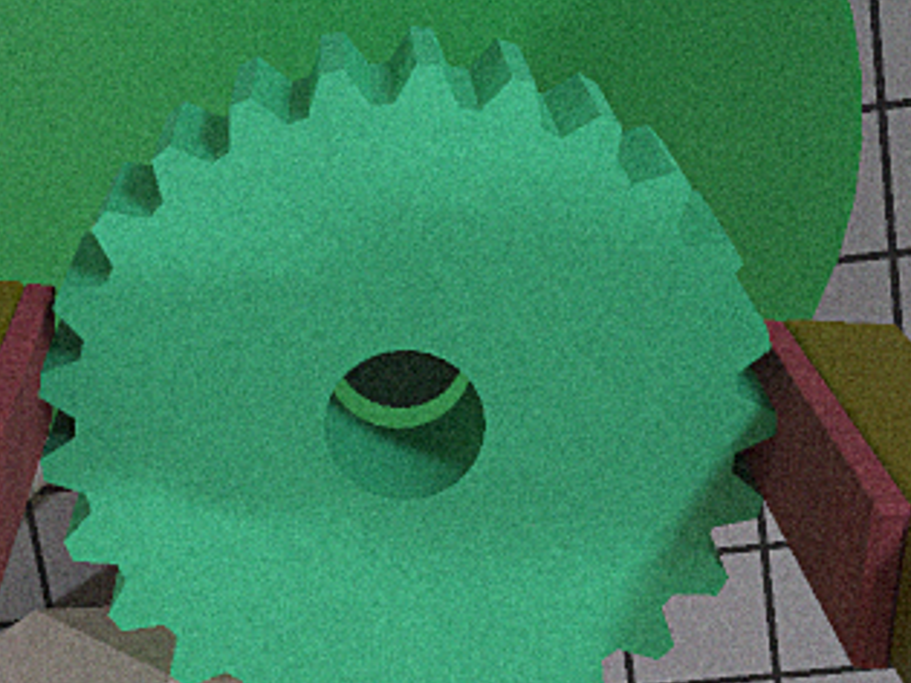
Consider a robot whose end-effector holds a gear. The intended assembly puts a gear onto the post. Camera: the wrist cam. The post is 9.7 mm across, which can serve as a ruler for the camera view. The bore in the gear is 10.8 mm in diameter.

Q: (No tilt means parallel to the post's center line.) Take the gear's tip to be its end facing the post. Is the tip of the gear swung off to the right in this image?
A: No.
